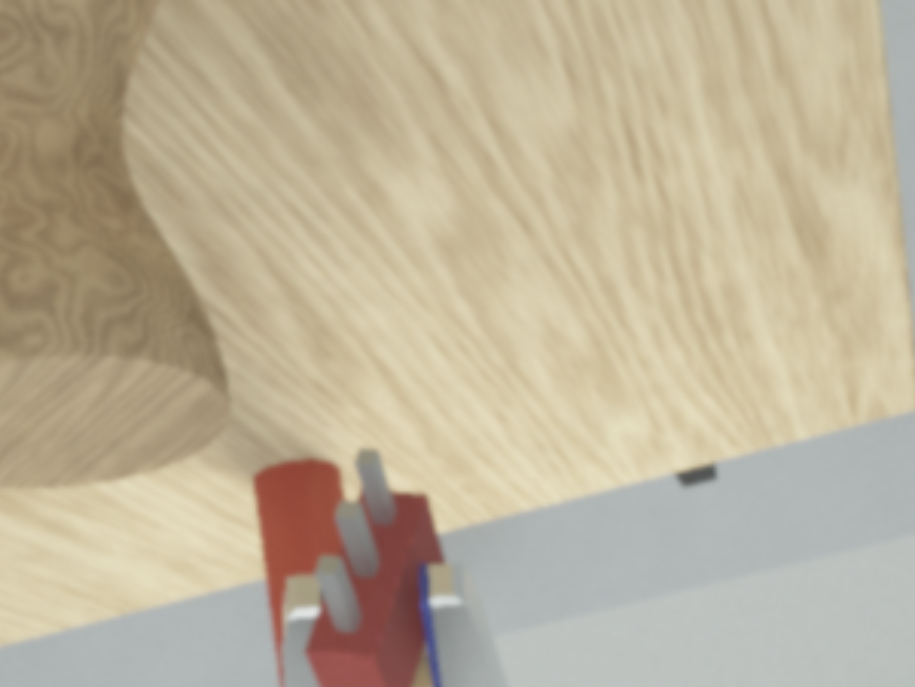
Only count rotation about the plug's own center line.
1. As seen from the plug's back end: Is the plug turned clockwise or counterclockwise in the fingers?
Counterclockwise

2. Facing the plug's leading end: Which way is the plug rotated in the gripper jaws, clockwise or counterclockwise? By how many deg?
Clockwise, 16.5°
